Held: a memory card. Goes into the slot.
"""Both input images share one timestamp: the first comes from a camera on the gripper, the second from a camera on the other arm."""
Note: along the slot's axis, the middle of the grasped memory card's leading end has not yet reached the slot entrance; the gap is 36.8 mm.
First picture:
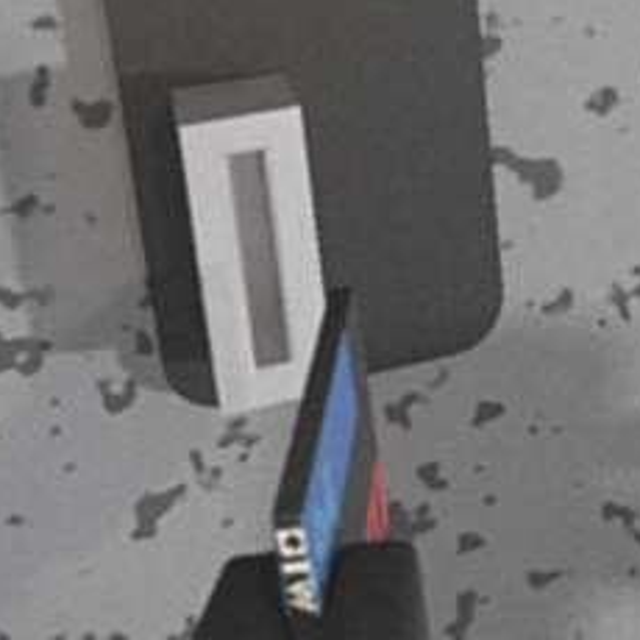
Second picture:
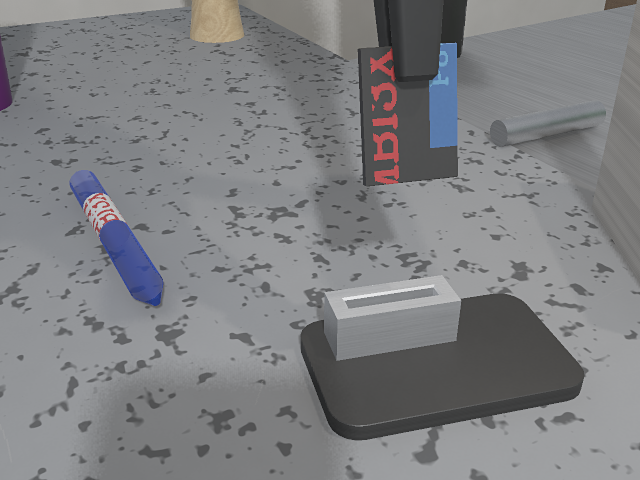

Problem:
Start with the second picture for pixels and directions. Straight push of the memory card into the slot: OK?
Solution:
Not yet. Swing the memory card's back end 5.5° right and 15.6° toward the camera, pivoting on its leading end. Shift the memory card 3 mm left and 4 mm away from the camera. Then slide it straight in.
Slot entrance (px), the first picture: [260, 263]
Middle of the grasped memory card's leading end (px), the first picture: [361, 412]
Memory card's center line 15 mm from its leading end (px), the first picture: [342, 518]
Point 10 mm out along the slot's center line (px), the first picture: [272, 302]
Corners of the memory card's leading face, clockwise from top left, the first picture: [329, 288], [353, 285], [391, 531], [368, 533]
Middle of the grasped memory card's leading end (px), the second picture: [411, 181]
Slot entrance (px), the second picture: [392, 296]
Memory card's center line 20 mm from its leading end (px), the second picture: [409, 97]
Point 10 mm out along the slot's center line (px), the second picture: [394, 265]
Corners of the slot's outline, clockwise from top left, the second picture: [344, 298], [433, 285], [439, 293], [348, 307]
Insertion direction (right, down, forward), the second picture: [0.00, 0.86, 0.50]
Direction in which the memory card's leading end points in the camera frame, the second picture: [0.06, 0.97, 0.24]
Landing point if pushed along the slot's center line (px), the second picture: [401, 304]
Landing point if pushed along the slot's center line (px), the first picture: [298, 247]
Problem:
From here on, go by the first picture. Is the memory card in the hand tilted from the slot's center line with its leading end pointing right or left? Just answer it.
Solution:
Right
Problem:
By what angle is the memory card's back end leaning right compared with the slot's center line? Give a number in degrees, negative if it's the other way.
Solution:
-16.0
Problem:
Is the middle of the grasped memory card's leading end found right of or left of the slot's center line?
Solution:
Right
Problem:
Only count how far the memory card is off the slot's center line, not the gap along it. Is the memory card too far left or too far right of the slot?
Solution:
right
